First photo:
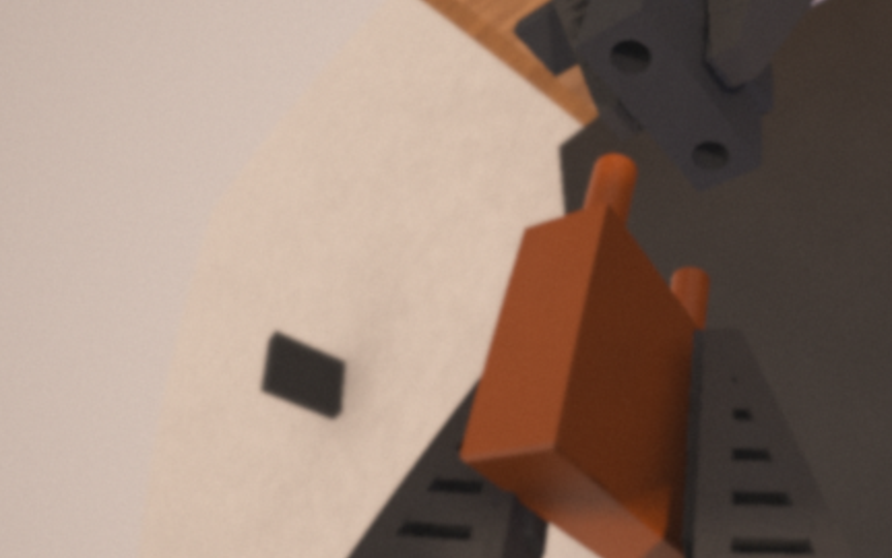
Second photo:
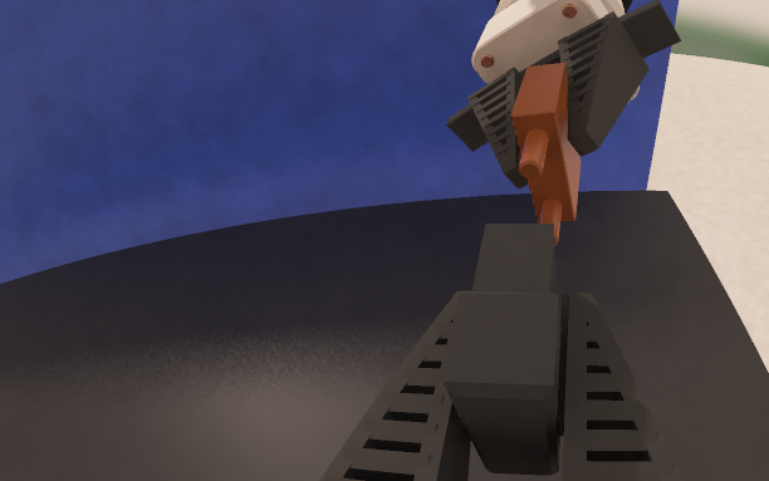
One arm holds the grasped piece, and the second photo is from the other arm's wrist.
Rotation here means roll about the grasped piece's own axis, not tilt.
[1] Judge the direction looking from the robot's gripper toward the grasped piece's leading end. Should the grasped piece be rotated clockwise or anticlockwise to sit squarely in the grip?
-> Clockwise
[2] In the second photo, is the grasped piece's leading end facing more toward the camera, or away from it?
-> Toward
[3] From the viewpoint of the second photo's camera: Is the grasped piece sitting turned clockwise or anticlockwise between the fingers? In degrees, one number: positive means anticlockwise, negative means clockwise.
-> -25
